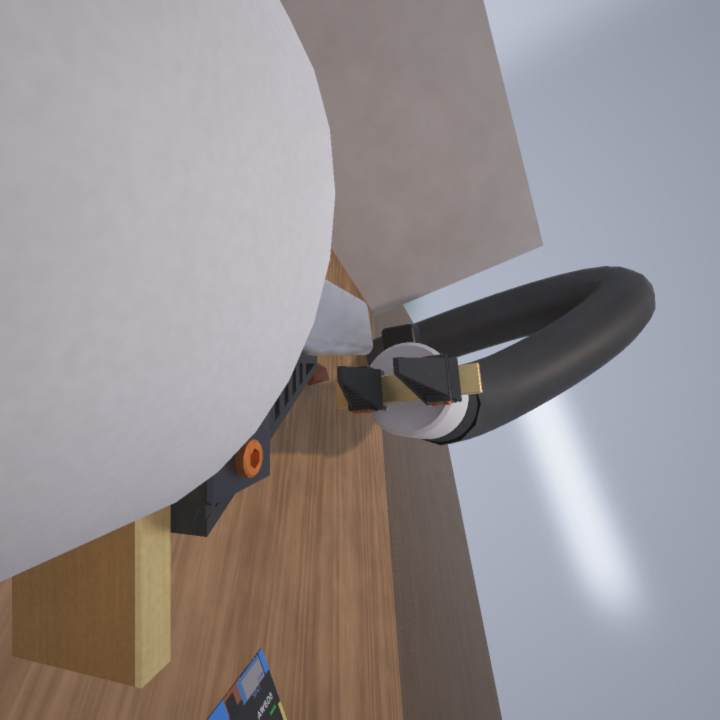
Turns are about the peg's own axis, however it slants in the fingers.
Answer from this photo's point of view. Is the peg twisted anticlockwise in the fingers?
Yes
